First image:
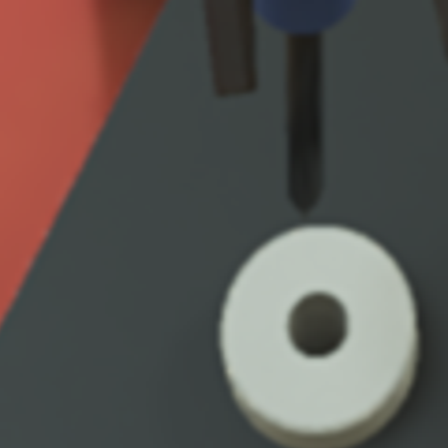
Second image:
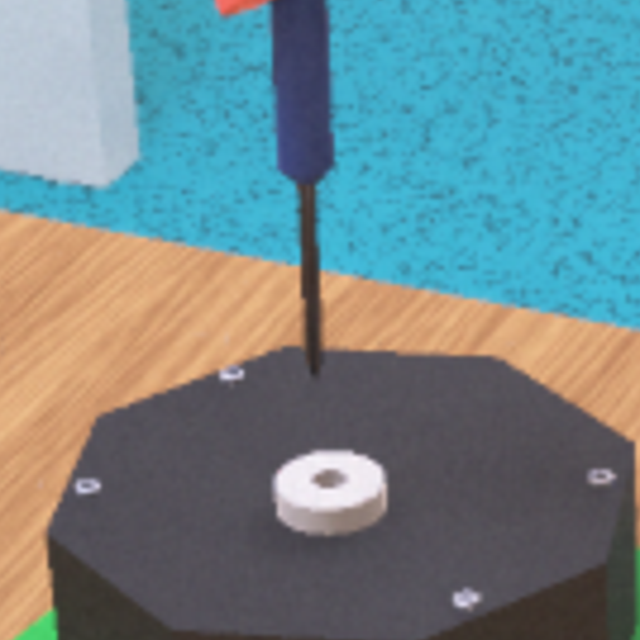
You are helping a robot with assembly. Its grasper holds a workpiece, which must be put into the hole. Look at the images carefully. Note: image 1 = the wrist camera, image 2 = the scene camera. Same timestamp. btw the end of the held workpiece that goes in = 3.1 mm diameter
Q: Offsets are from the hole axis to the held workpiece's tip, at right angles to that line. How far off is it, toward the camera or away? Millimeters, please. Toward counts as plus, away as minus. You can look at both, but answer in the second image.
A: -2.5 mm
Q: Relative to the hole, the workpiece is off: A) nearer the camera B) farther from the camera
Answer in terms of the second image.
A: B
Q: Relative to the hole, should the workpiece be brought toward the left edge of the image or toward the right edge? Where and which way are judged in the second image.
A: It should be brought toward the right edge.
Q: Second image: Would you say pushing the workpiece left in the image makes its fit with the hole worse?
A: Yes
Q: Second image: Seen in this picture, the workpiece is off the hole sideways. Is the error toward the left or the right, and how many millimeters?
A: Toward the left, 1.3 mm
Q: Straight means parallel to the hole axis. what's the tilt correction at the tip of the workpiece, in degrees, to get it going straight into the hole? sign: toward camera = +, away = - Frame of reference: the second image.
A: -6°
